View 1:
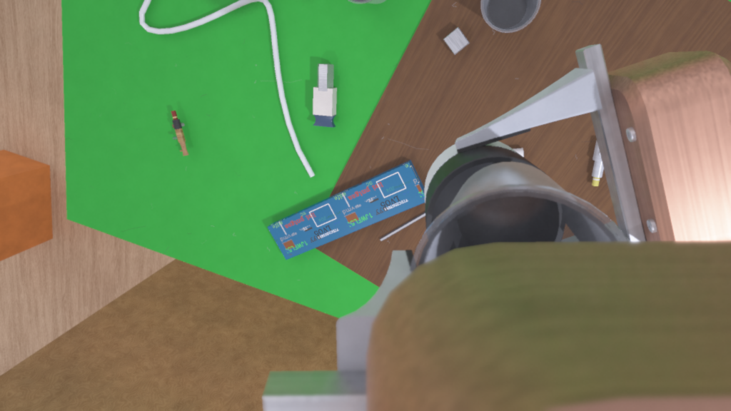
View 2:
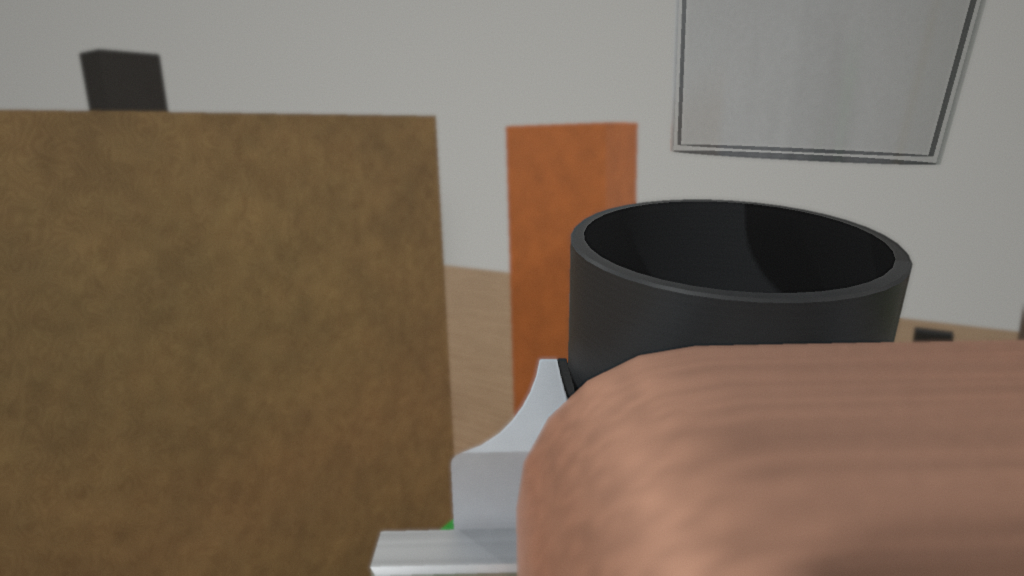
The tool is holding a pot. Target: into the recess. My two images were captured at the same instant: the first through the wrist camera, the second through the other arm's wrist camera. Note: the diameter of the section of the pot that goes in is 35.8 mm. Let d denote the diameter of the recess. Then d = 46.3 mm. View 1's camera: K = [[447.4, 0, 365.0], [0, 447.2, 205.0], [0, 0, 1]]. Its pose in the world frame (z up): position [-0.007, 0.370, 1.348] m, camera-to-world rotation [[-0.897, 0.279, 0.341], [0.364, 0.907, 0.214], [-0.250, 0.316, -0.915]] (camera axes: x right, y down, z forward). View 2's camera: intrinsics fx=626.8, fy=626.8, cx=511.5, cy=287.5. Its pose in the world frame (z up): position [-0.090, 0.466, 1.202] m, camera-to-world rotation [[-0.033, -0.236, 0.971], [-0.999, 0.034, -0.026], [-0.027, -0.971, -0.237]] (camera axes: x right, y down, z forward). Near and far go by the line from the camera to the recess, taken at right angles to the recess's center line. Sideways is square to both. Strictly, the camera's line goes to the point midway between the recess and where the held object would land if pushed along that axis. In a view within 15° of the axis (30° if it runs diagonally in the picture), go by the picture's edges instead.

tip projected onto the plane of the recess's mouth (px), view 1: (500, 203)

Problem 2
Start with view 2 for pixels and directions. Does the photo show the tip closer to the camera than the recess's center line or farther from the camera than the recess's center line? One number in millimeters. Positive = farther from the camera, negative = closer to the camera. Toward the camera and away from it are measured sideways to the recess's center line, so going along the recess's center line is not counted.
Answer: -1.4

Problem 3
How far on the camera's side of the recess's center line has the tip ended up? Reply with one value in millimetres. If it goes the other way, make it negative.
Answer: +1.4
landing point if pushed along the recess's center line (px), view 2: (781, 245)
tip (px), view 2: (795, 156)
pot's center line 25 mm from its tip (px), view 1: (510, 237)
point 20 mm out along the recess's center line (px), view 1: (504, 241)
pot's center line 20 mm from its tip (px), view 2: (816, 8)
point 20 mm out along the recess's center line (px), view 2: (744, 108)
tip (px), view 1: (507, 214)
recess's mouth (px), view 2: (729, 237)
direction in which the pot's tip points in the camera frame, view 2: [-0.04, 0.97, 0.25]
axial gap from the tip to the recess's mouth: 13.6 mm
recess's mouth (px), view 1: (494, 223)
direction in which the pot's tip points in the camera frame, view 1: [0.26, -0.25, 0.93]

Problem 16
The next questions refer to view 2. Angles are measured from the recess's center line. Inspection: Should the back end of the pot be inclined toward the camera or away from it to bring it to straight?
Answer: The back end should be inclined 8° toward the camera.

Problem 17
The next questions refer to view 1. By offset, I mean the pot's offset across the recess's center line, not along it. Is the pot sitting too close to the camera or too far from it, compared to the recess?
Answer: Too close

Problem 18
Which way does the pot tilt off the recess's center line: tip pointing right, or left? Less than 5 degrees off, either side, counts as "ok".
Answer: right
